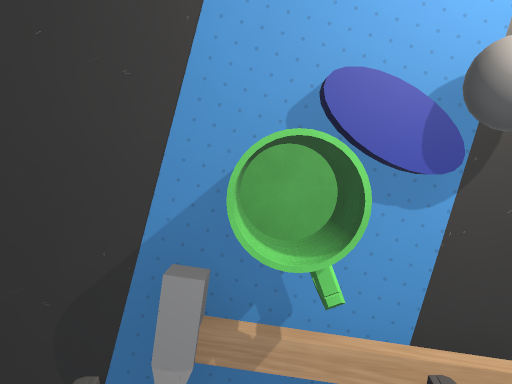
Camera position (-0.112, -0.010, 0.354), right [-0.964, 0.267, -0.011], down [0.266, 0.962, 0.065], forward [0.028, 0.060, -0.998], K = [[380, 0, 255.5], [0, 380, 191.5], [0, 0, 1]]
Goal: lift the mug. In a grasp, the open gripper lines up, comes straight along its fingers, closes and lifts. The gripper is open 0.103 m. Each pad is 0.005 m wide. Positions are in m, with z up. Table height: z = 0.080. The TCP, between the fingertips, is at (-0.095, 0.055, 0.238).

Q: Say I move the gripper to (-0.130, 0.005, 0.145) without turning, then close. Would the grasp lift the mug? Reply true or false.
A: true
